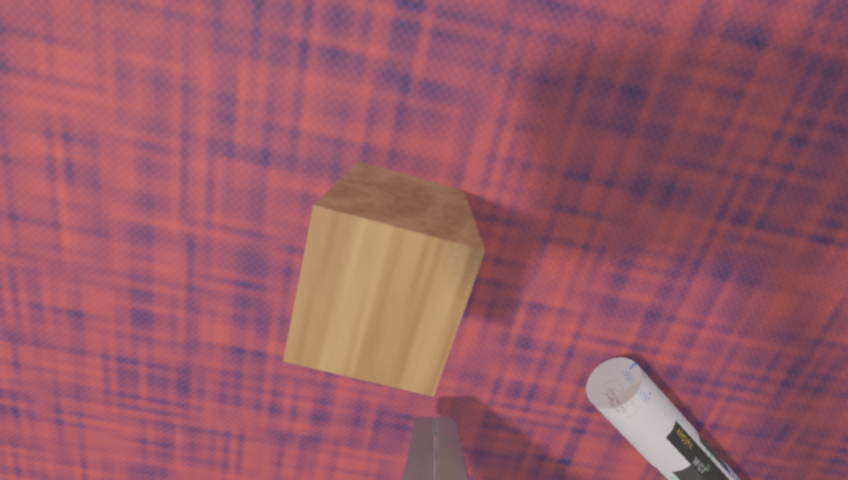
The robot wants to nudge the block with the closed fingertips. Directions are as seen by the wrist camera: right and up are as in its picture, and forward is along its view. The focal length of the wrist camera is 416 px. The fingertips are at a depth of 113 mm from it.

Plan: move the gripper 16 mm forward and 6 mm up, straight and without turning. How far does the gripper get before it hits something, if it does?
About 12 mm

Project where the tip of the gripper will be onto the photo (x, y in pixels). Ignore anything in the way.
[434, 379]

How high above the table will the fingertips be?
-5 mm

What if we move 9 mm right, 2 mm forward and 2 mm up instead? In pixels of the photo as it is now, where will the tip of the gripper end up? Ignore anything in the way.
[468, 408]
